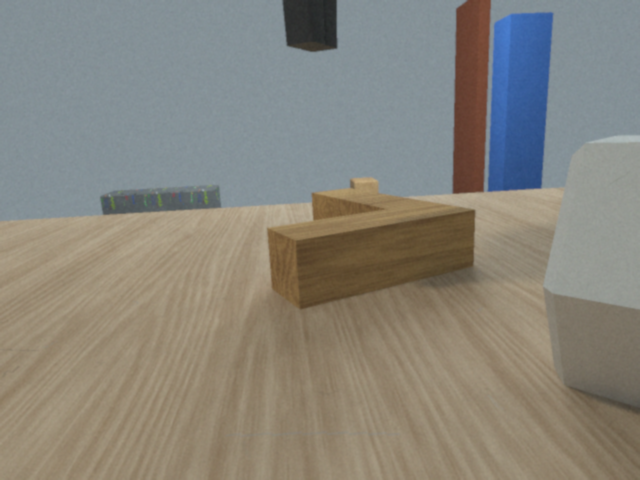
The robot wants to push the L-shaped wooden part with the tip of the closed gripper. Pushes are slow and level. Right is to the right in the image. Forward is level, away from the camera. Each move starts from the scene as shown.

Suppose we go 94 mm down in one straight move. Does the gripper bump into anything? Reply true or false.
true

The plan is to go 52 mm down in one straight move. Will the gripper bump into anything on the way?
No

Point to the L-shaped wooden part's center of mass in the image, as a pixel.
[370, 233]

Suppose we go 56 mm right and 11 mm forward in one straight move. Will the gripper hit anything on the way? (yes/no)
no

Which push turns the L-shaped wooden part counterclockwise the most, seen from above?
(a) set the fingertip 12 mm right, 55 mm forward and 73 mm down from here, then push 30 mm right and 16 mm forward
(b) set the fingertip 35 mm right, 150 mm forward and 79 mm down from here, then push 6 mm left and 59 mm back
(b)

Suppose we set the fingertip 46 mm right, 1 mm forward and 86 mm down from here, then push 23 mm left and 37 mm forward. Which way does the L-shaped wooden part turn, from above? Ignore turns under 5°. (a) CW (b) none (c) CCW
a

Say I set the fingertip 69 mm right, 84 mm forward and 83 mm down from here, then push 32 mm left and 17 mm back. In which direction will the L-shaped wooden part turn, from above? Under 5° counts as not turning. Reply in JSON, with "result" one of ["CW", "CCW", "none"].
{"result": "none"}

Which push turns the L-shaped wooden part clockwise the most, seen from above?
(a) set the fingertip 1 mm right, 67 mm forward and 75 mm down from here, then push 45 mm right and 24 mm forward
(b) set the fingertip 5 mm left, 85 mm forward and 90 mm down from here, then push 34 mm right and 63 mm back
(a)
